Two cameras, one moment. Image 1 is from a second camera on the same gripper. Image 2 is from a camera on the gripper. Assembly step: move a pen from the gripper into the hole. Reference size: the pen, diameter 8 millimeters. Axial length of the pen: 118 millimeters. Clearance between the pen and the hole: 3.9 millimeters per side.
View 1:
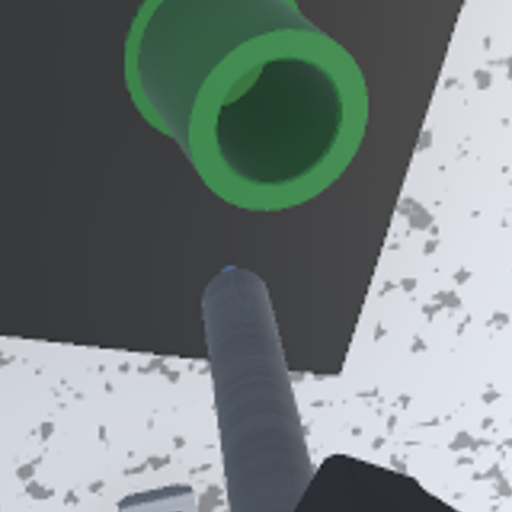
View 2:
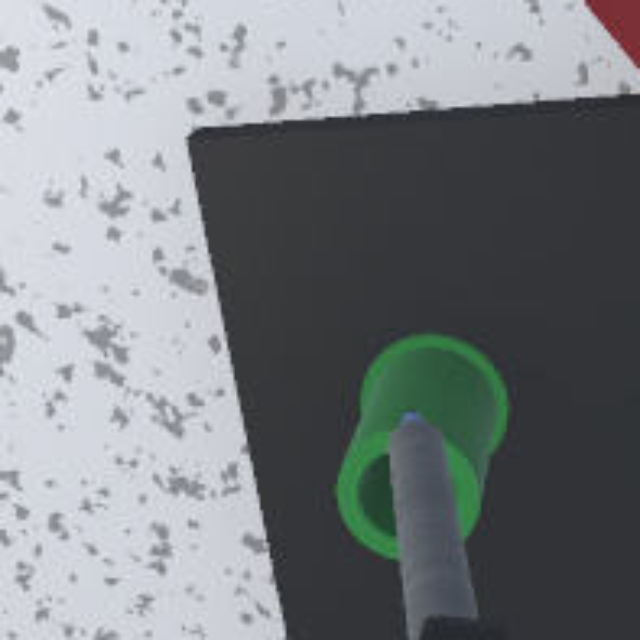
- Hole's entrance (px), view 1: (278, 122)
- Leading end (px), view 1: (228, 266)
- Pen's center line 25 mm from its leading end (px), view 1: (240, 329)
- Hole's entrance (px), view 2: (408, 496)
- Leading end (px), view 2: (411, 411)
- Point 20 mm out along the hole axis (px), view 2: (392, 549)
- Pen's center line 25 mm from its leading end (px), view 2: (420, 475)
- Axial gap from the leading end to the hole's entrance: 8 mm
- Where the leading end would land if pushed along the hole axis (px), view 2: (417, 392)
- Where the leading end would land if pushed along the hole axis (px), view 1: (216, 246)
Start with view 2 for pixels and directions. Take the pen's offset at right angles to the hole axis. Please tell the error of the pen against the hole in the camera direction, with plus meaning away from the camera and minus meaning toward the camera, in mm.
-17 mm
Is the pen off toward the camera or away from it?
toward
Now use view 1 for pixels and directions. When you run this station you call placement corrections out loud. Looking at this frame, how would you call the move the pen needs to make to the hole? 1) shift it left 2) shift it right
2
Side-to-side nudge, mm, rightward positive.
6 mm
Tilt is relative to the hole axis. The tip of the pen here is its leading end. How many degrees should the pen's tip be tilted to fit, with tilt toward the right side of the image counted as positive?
-9°
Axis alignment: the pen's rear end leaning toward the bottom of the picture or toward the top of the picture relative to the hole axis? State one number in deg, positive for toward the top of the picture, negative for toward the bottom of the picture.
2
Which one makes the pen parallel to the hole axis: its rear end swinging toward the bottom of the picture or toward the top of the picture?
Down
